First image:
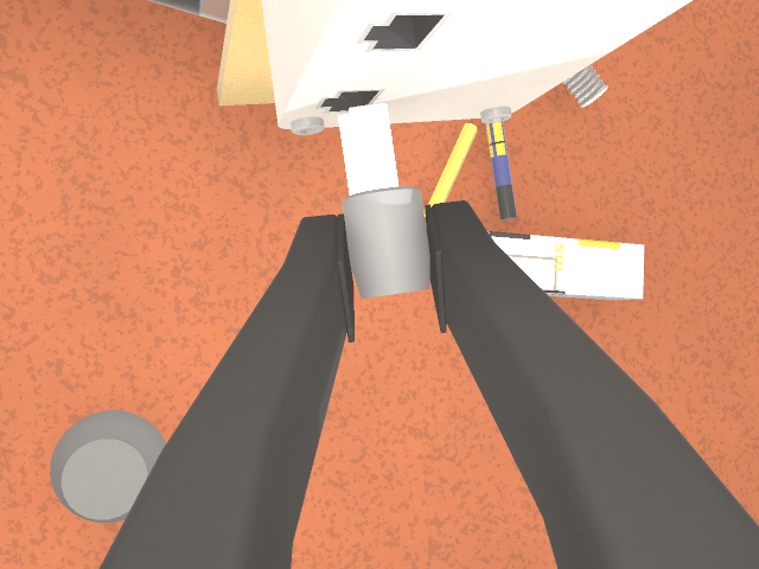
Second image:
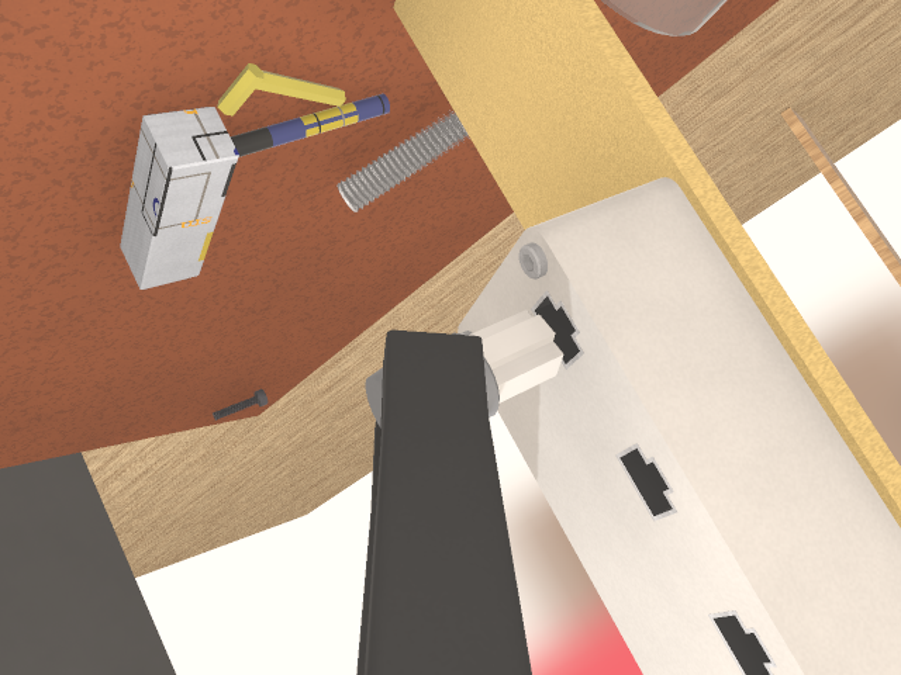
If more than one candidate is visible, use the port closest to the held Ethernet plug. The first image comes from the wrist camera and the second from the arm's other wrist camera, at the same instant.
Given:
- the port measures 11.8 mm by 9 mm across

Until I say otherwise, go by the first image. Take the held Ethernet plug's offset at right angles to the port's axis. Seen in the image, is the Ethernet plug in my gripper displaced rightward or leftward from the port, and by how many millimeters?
Rightward, 2.5 mm
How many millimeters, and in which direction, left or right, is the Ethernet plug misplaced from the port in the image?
2.5 mm, right
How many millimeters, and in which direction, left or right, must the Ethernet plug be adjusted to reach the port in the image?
2.5 mm, left
